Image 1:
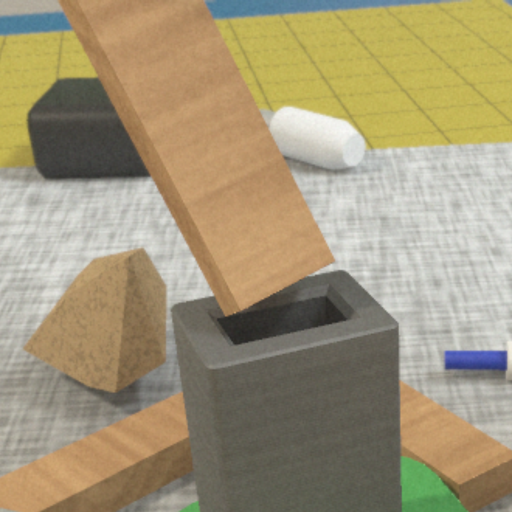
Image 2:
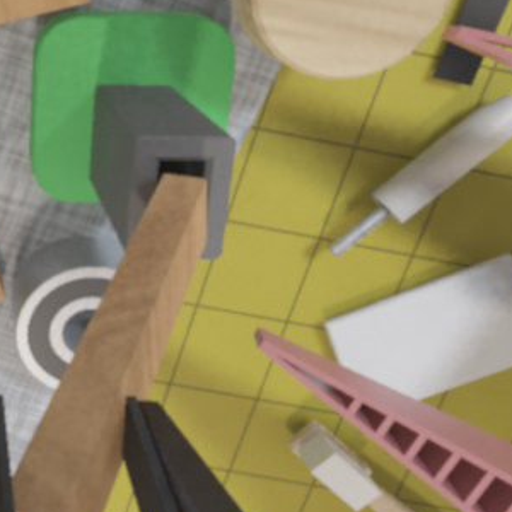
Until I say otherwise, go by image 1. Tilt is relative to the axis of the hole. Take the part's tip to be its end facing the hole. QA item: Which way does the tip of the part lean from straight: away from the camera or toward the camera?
The tip leans 24° toward the camera.

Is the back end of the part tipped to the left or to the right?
left

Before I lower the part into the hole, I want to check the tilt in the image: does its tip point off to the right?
Yes
